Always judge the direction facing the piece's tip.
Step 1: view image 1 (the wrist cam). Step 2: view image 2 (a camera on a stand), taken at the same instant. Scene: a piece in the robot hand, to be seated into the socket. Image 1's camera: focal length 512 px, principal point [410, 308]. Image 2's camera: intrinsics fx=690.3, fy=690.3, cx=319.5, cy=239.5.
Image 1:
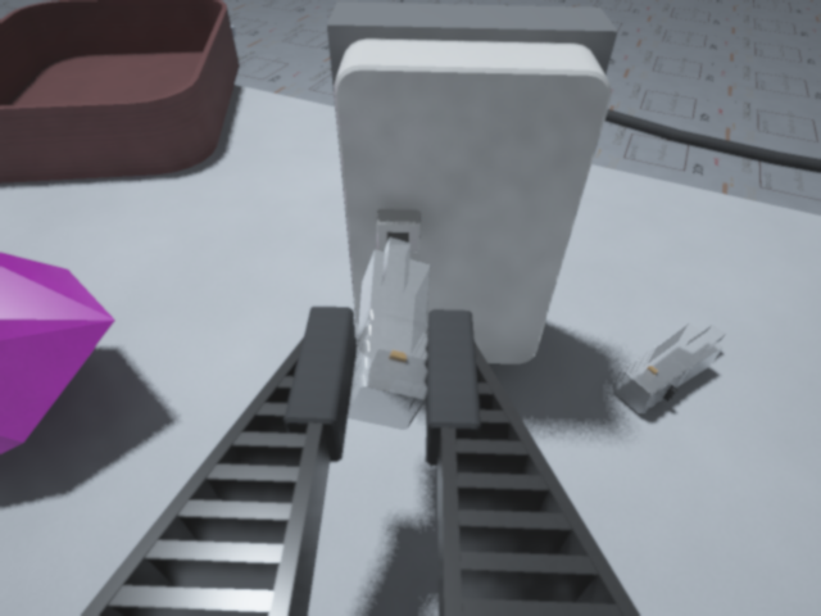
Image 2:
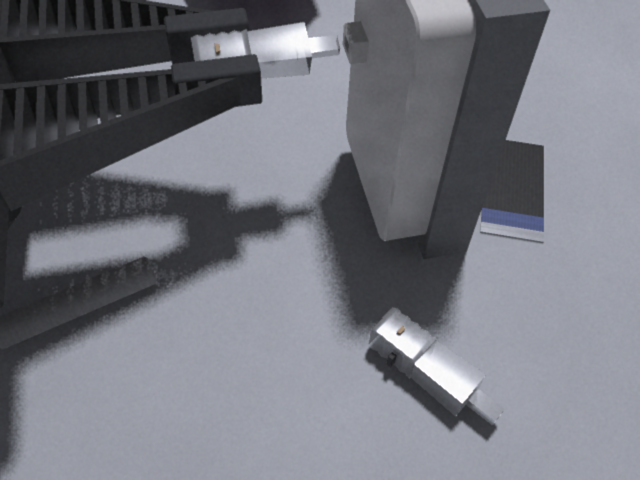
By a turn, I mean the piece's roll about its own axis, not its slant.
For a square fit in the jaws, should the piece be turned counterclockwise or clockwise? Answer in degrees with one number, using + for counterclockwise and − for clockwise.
-18.3
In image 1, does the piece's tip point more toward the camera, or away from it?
Away
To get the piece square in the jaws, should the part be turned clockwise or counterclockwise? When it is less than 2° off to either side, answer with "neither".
Clockwise
